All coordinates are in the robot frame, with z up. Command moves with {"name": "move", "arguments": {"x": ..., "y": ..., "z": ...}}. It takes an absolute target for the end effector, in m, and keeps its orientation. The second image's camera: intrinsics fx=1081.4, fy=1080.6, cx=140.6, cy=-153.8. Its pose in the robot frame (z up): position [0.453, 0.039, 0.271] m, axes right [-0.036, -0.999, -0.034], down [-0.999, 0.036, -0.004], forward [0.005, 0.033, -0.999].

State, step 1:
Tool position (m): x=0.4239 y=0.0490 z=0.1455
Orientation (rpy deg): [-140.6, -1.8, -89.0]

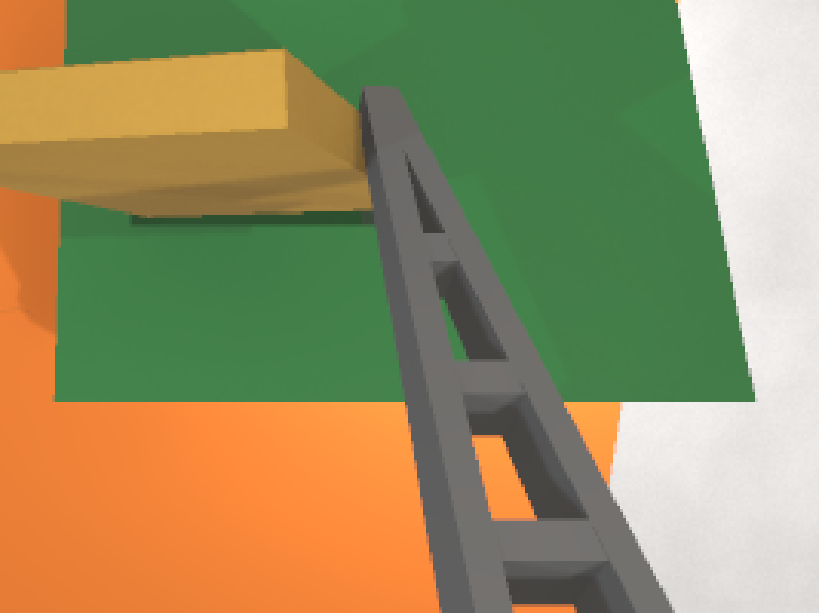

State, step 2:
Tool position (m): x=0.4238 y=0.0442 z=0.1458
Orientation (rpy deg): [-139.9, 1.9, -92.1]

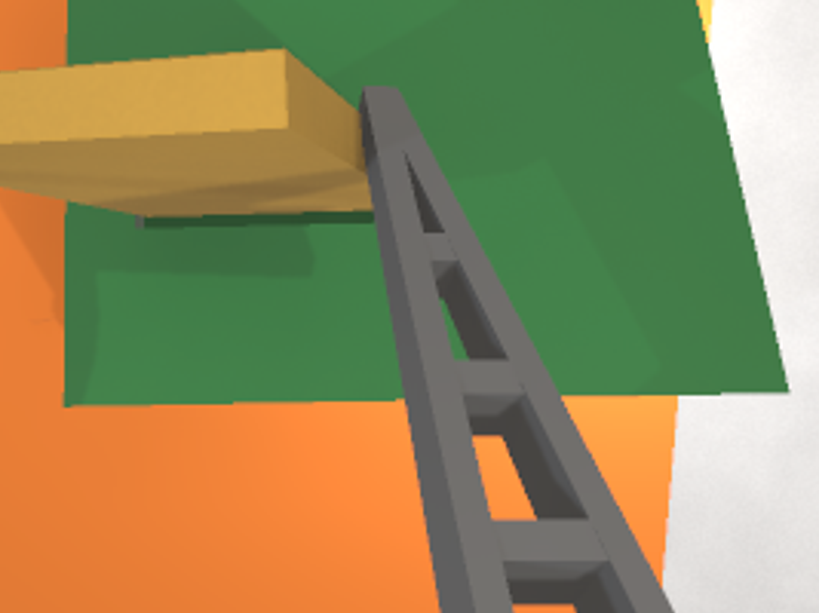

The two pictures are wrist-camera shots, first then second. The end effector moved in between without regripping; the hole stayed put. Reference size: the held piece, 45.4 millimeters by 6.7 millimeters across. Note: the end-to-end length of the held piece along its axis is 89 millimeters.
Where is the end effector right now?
x=0.4238 y=0.0442 z=0.1458
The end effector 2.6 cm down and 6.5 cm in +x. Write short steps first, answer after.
Now at x=0.4238 y=0.0442 z=0.1458
Move by x=0.0650 y=0.0000 z=-0.0260
x: 0.4238 + 0.0650 = 0.4888
y: 0.0442 + 0.0000 = 0.0442
z: 0.1458 - 0.0260 = 0.1198
Answer: {"name": "move", "arguments": {"x": 0.4888, "y": 0.0442, "z": 0.1198}}
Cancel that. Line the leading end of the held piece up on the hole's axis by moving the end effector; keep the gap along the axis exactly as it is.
{"name": "move", "arguments": {"x": 0.4237, "y": 0.0443, "z": 0.1459}}
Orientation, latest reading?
[-139.9, 1.9, -92.1]
